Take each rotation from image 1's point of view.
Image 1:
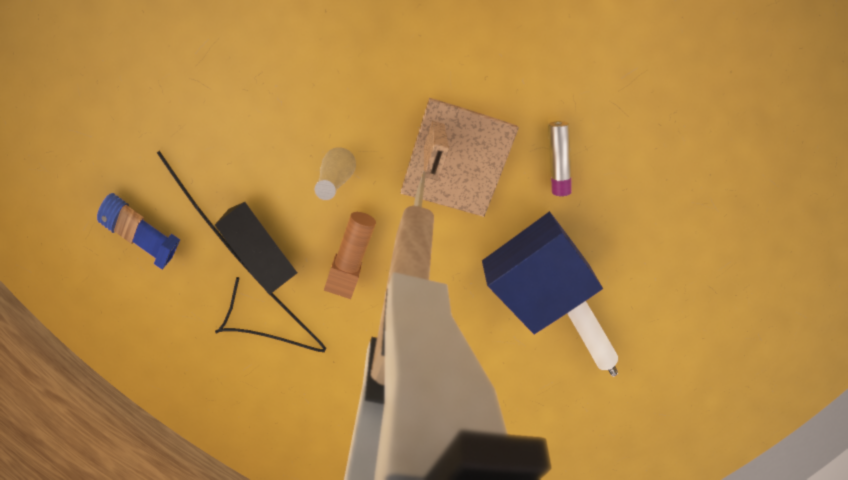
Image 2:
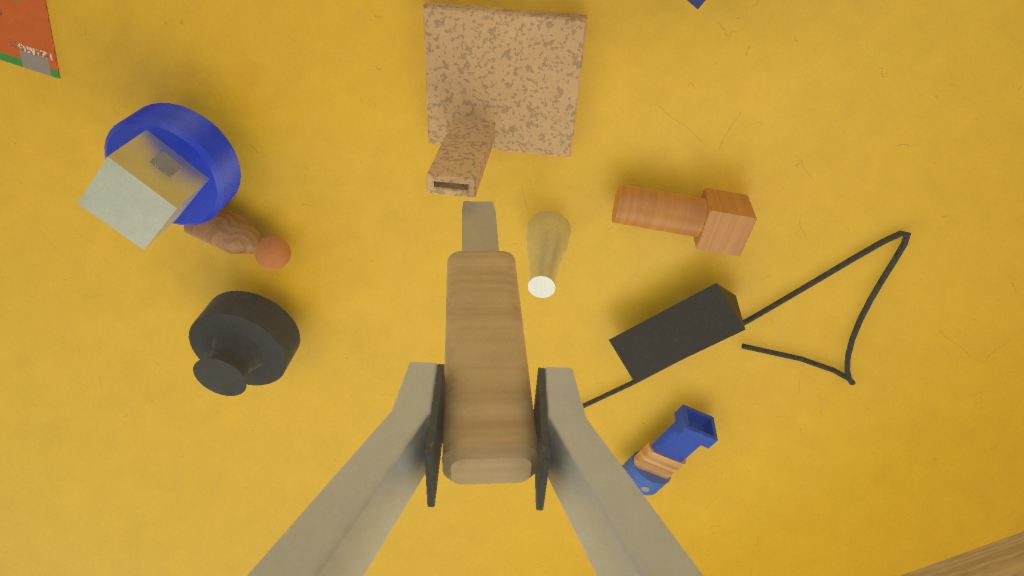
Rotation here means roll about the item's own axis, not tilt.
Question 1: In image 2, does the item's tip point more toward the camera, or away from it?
Away
